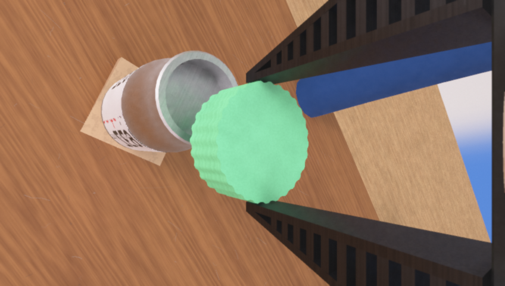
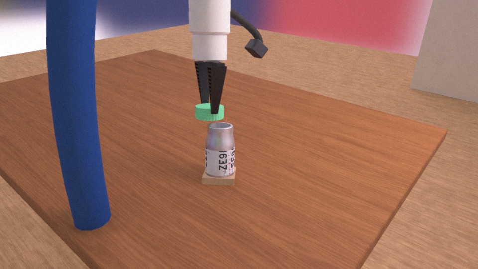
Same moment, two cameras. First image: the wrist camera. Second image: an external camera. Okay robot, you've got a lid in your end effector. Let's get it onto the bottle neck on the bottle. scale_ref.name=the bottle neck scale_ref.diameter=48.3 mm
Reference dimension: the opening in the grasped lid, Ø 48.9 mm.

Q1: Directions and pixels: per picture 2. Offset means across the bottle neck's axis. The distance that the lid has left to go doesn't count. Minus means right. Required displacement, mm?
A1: -20.4 mm
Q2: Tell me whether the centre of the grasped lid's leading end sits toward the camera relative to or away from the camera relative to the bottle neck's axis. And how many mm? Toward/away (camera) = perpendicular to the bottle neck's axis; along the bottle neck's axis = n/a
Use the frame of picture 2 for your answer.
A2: Away, 16.2 mm
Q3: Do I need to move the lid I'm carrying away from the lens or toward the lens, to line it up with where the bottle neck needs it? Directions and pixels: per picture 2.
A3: I need to move it toward the lens.
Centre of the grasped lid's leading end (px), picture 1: (239, 142)
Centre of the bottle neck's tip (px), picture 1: (203, 98)
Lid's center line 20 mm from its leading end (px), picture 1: (265, 142)
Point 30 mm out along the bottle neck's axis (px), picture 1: (238, 90)
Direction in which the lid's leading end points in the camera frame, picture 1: [-0.62, 0.00, 0.78]
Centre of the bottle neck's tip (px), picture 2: (220, 125)
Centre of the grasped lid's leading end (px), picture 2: (209, 117)
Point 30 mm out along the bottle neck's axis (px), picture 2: (220, 109)
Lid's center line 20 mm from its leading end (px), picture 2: (209, 106)
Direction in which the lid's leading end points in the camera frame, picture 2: [-0.03, 0.96, 0.29]
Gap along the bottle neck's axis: 11.2 mm
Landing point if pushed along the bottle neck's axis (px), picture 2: (209, 122)
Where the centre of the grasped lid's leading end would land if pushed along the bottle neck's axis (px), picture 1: (226, 142)
